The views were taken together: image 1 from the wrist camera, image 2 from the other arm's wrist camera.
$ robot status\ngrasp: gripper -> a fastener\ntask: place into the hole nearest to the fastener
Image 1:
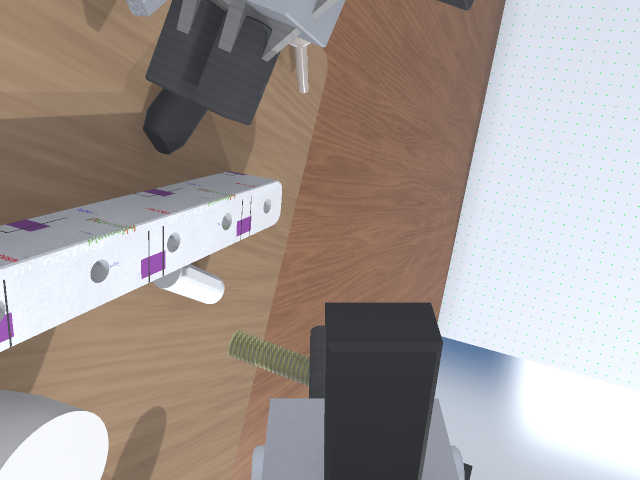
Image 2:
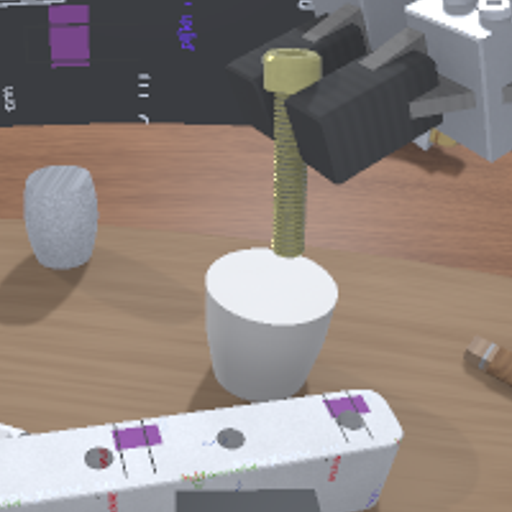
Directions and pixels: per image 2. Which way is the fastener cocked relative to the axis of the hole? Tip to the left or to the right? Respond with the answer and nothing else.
Right

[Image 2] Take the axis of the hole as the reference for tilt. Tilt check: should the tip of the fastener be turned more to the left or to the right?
left

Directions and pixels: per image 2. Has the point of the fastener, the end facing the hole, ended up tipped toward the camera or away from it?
Toward the camera

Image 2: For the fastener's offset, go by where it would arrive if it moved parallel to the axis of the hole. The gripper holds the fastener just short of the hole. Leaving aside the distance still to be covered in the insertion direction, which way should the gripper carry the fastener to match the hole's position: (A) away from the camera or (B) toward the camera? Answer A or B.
B

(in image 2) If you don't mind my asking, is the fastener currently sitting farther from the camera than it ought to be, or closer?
farther
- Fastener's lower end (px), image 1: x=233, y=342
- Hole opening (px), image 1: x=100, y=271
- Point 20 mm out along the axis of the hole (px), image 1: x=161, y=290
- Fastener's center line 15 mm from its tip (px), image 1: x=296, y=367
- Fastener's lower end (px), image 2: x=288, y=251
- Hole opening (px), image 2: x=230, y=438
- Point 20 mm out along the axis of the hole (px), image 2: x=239, y=371
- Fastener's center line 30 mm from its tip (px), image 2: x=291, y=91
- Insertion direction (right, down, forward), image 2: [-0.02, 0.71, 0.71]
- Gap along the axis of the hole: 46.1 mm
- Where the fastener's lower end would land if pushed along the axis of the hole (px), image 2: x=260, y=425
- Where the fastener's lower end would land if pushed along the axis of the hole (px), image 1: x=76, y=290

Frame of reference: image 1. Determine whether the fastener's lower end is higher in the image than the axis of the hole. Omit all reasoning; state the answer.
No

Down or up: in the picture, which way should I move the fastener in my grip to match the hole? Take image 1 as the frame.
up

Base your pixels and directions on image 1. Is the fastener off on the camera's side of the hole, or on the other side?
the camera's side

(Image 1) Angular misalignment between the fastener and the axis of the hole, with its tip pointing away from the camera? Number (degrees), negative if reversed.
-6

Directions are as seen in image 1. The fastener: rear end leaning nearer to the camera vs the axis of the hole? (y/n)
No
